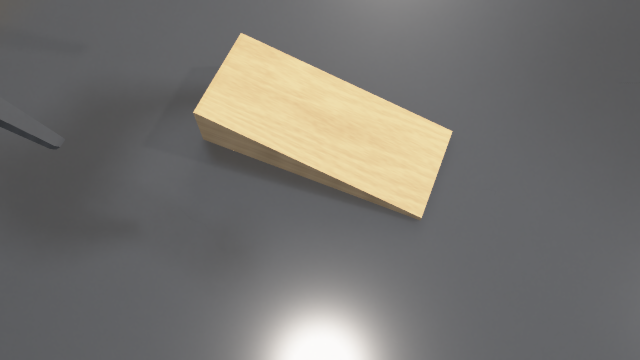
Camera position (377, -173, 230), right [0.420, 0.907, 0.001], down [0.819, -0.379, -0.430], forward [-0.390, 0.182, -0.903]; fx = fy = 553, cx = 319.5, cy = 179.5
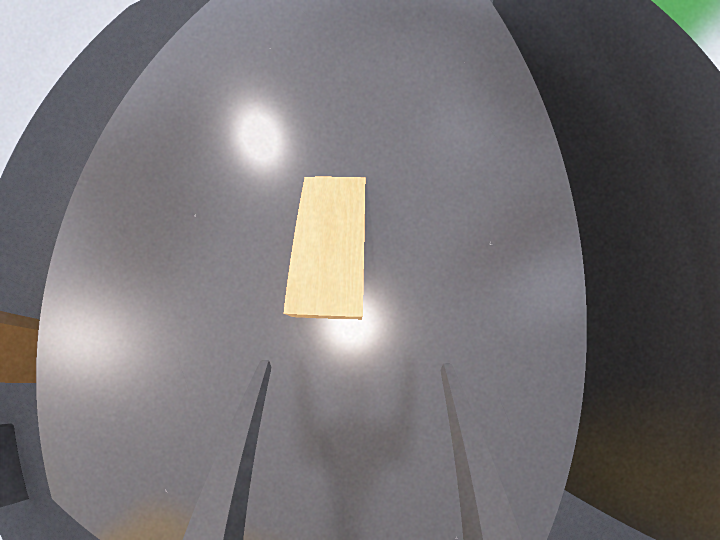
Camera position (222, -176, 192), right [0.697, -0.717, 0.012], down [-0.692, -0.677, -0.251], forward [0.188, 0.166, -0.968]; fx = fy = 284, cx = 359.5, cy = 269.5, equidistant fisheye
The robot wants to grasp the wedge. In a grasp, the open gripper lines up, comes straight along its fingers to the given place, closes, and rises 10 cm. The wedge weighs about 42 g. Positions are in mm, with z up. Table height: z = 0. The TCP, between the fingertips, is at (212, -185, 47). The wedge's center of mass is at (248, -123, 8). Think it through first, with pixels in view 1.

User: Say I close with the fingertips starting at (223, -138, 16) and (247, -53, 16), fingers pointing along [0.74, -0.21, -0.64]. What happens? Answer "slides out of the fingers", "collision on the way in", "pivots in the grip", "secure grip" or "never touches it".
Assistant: Open fingertips: (248, 78) and (433, 54)
Their height above the table: 16 mm
Way in: a finger hits the wedge at (237, 46).
Answer: collision on the way in
